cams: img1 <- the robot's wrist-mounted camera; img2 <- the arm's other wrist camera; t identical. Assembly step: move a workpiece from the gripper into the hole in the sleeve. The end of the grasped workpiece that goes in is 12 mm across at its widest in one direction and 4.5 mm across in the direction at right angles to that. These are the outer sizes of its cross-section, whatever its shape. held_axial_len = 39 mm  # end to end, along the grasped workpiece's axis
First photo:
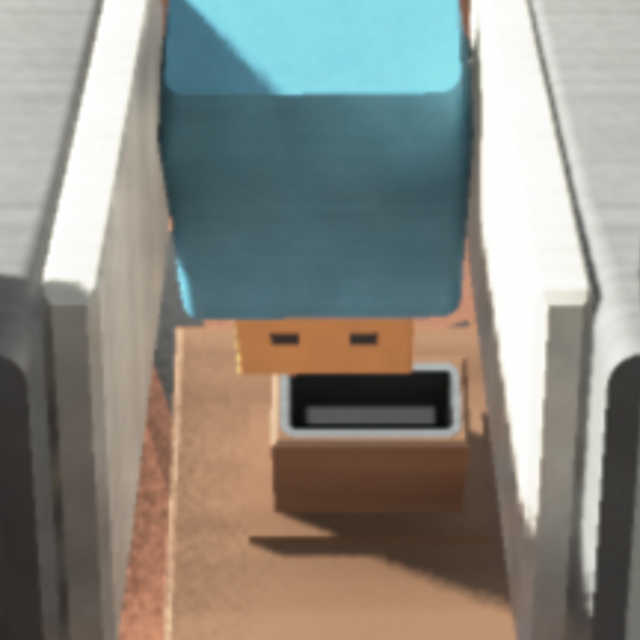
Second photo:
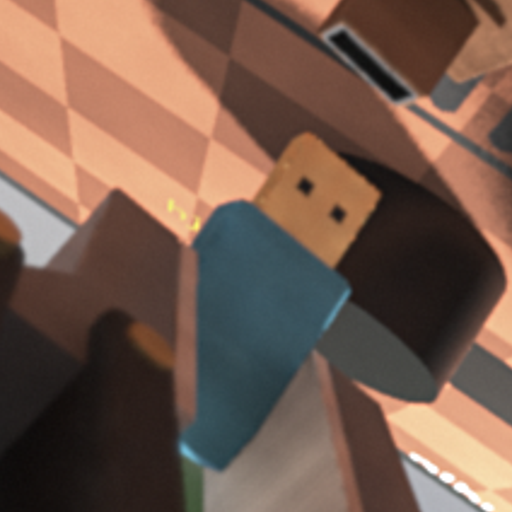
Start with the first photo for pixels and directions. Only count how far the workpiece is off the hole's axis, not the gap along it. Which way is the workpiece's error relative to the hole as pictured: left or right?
Left
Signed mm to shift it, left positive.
-3.3 mm
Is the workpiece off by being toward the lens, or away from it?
Toward the lens, 2.4 mm.
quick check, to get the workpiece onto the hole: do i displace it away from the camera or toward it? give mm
away from the camera, 2.4 mm
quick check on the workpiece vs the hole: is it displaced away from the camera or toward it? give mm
toward the camera, 2.4 mm
